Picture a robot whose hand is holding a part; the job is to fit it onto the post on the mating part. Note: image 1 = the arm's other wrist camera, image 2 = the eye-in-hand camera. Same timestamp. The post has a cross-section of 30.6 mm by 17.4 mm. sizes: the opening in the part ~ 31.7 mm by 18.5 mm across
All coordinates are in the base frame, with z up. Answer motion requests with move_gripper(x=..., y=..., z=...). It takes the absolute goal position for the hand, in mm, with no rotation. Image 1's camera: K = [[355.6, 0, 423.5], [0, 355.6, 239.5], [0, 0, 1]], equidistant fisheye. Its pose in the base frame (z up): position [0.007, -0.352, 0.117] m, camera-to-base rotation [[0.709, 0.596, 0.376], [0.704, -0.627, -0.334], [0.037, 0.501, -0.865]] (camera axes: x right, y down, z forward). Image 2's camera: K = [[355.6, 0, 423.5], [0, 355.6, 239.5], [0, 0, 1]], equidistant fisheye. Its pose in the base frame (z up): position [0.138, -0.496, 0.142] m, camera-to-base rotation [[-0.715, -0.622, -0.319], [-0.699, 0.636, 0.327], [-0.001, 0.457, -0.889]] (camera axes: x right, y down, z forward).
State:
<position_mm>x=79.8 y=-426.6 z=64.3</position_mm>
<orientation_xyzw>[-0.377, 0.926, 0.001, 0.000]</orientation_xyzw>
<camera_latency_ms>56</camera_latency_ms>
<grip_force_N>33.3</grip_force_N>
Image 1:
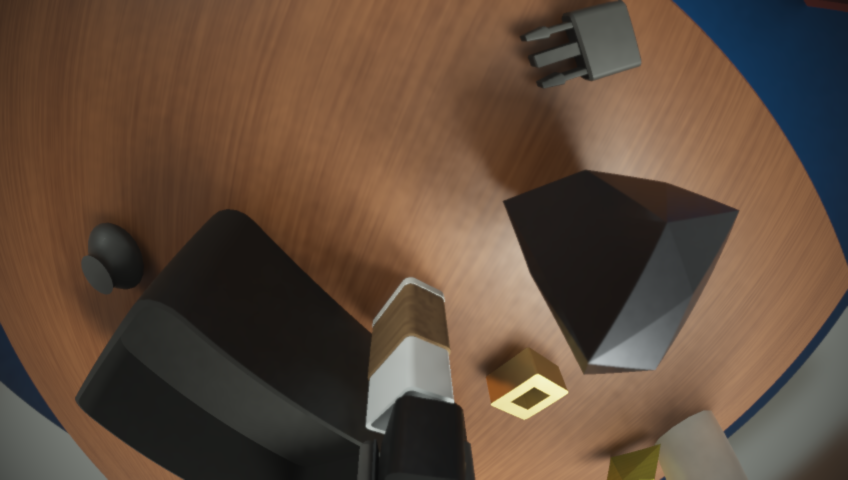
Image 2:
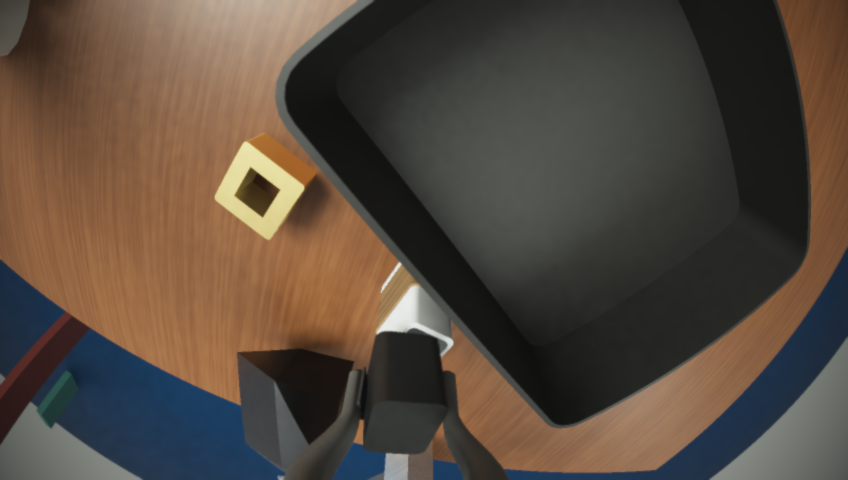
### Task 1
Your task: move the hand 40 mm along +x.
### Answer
move_gripper(x=119.8, y=-426.6, z=64.3)
